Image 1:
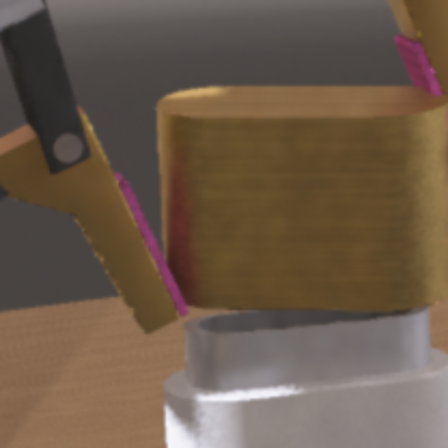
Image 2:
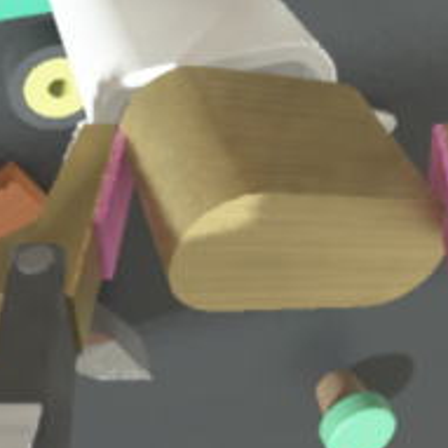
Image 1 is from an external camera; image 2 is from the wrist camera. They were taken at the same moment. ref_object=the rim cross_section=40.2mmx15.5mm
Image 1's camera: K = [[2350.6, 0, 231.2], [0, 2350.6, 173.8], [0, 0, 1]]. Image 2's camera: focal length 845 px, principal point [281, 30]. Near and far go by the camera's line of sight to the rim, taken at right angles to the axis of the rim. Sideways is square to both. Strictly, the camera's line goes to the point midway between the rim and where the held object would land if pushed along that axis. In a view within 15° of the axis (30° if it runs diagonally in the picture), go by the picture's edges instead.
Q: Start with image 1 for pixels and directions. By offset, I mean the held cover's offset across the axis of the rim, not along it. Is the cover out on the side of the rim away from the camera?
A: Yes
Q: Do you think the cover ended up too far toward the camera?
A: No
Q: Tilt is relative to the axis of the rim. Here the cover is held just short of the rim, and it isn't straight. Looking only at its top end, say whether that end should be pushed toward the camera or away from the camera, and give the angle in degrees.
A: Away from the camera, 5°
